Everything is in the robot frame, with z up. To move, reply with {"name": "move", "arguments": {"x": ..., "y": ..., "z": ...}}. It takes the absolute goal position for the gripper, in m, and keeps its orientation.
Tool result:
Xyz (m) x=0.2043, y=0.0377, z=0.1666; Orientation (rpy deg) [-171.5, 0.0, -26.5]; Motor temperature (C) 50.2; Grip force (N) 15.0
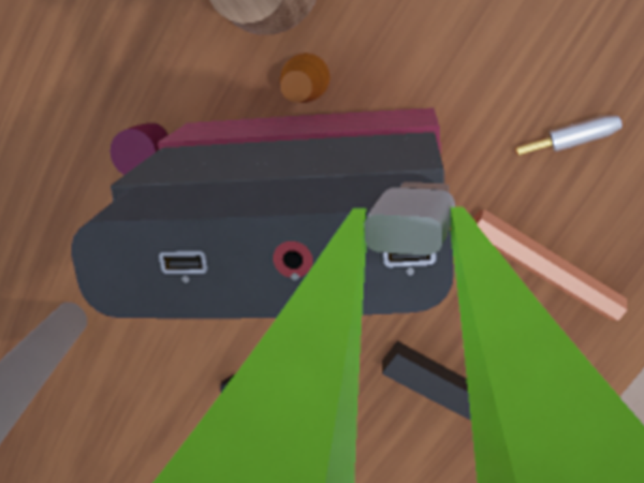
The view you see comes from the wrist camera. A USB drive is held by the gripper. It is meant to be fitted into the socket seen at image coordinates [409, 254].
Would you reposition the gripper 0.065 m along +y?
{"name": "move", "arguments": {"x": 0.2043, "y": 0.1027, "z": 0.1666}}
